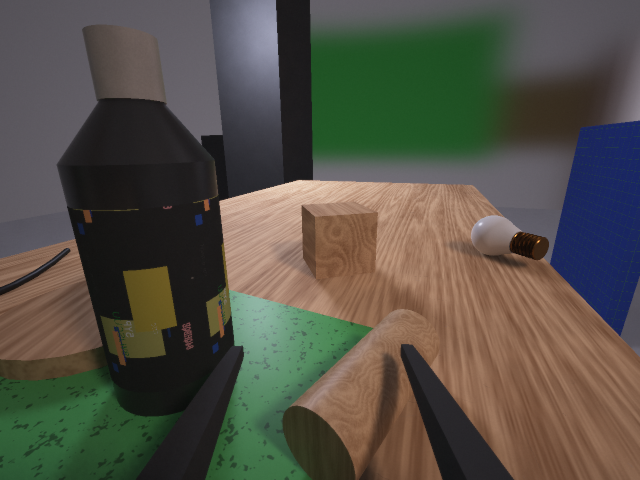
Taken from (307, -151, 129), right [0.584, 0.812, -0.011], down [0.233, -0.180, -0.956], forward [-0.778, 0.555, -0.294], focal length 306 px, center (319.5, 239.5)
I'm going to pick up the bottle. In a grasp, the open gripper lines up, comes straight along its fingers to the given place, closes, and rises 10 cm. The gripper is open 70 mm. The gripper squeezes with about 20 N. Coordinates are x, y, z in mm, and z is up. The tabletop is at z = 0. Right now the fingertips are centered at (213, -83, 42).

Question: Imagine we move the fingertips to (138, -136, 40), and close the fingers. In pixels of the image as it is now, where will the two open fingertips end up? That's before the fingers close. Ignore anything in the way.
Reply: (98, 319) and (227, 318)

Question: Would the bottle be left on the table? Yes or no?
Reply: No
